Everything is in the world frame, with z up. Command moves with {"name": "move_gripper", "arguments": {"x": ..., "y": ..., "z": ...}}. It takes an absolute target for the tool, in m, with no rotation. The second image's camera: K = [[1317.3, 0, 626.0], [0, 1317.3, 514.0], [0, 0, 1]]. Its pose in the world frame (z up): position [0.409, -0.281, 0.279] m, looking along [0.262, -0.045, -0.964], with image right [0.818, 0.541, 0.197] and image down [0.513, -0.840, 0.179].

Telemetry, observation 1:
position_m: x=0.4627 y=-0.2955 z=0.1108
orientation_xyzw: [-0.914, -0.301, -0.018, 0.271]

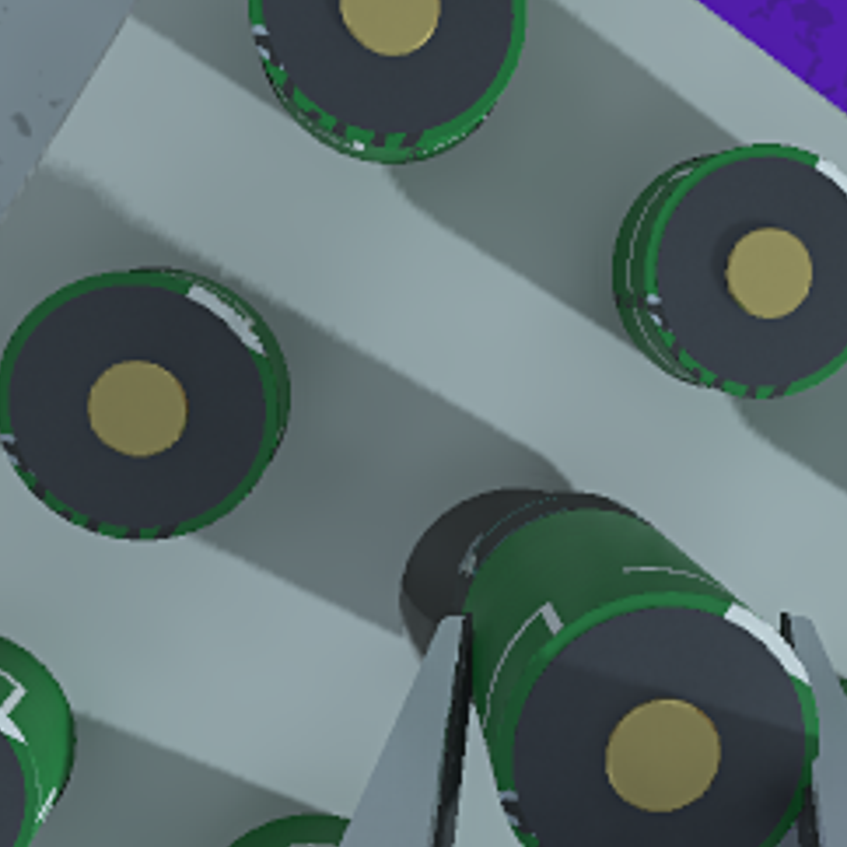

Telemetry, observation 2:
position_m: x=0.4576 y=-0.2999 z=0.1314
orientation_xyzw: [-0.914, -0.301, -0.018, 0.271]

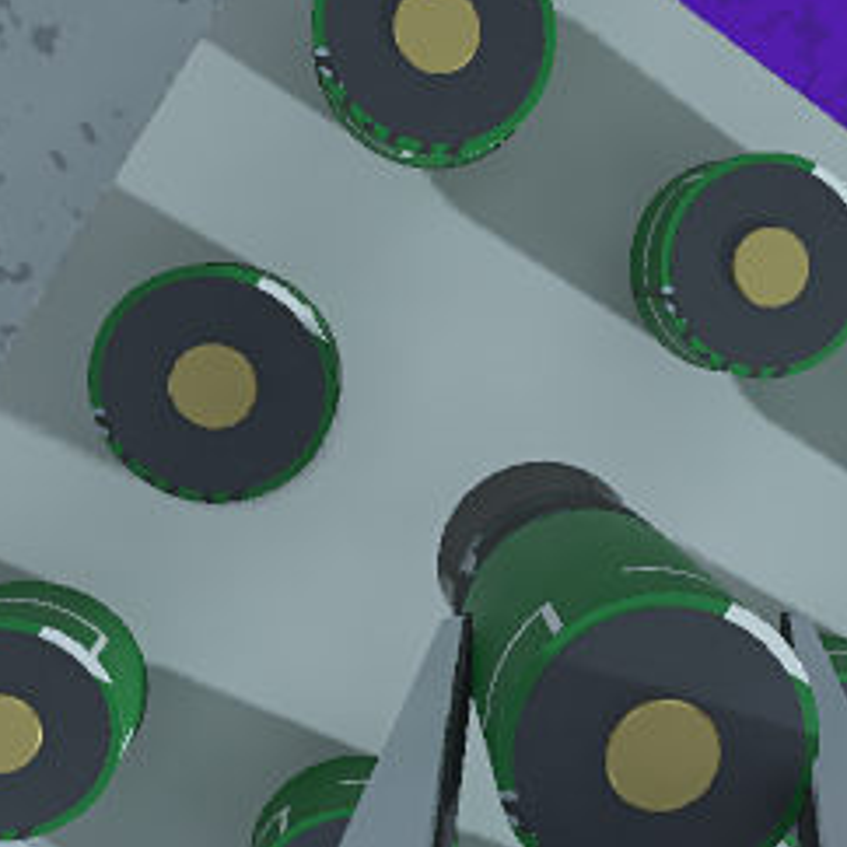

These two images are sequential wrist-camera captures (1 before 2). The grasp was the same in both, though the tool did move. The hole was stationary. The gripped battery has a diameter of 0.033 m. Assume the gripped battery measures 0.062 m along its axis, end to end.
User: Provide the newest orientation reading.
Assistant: [-0.914, -0.301, -0.018, 0.271]
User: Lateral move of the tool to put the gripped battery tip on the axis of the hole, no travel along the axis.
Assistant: {"name": "move_gripper", "arguments": {"x": 0.4575, "y": -0.3000, "z": 0.1314}}
